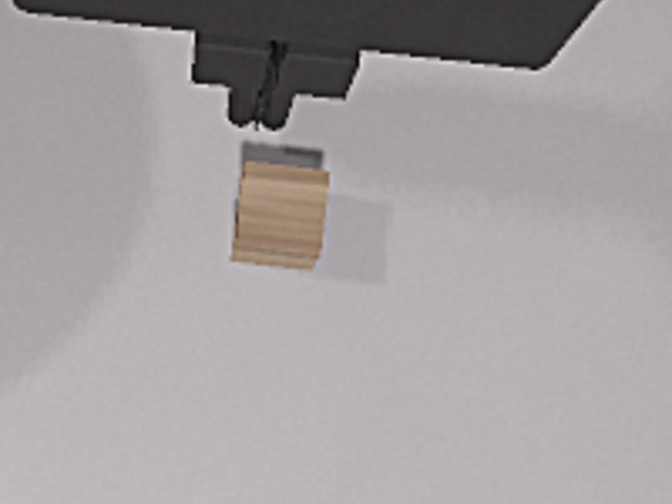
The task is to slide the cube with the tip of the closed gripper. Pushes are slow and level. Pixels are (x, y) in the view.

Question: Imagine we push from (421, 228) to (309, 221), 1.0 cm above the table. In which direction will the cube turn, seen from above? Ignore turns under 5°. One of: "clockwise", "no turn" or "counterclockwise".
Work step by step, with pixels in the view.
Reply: In the view, it goes mostly left.
The center of mass is at (279, 217).
The push's line passes through the center of mass.
Pushing left, through the center of mass, slides it with almost no turn.
Answer: no turn
